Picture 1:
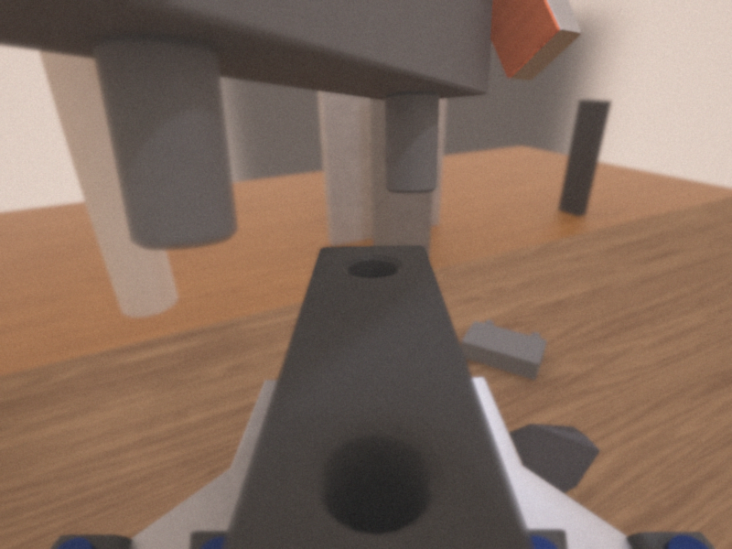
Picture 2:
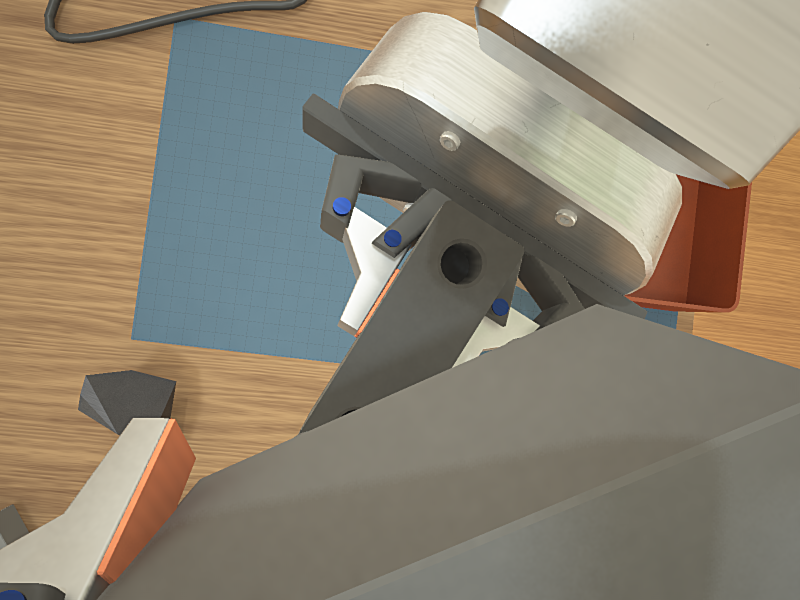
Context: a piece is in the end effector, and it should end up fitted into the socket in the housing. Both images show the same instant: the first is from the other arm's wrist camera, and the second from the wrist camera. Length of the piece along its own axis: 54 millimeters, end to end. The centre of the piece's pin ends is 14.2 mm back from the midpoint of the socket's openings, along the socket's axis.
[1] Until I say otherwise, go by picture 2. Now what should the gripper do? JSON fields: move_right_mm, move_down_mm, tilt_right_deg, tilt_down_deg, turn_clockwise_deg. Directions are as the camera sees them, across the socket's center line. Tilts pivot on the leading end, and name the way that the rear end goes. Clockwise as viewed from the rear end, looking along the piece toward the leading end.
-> {"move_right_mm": 0.0, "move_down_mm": -9.2, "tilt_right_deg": 3, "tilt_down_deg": -5, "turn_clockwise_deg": -33}
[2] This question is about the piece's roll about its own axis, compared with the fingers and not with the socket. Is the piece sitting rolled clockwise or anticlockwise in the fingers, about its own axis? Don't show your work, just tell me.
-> Anticlockwise
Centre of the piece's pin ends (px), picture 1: (334, 207)
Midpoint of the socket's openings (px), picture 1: (373, 329)
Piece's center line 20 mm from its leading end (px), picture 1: (327, 39)
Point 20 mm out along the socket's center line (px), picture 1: (371, 173)
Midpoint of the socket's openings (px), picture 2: (409, 347)
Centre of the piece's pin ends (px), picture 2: (414, 406)
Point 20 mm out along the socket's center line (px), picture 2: (416, 364)
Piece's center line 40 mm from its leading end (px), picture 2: (424, 551)
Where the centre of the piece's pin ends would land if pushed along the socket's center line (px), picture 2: (409, 389)
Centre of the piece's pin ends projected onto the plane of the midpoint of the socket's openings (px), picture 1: (339, 302)
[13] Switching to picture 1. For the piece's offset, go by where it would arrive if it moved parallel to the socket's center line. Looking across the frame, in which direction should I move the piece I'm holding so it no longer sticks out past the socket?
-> To the right.
